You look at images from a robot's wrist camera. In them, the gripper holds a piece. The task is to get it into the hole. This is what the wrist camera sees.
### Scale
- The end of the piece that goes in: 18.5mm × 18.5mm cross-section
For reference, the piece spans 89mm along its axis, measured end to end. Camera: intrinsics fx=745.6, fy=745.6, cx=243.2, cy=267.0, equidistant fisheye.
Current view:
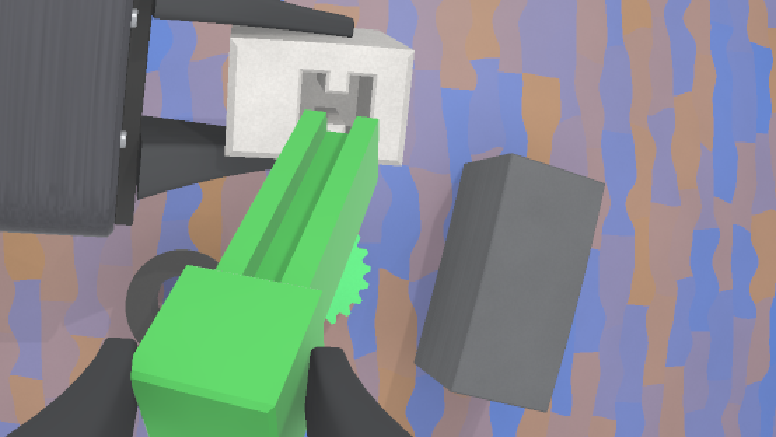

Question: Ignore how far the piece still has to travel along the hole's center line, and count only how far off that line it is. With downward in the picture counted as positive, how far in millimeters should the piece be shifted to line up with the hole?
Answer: -4.7 mm

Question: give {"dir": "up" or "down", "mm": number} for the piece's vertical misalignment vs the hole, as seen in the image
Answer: {"dir": "down", "mm": 4.7}

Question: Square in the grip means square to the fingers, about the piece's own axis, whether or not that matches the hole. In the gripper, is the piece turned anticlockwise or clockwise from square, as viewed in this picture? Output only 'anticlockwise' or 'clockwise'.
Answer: anticlockwise

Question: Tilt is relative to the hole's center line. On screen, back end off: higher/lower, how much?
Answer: Lower, 20°

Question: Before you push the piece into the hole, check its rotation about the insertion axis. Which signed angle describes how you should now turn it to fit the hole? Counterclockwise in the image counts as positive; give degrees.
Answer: -5°

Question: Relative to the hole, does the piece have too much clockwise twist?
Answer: No.

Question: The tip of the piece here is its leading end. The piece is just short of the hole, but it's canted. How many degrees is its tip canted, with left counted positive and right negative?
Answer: -20°
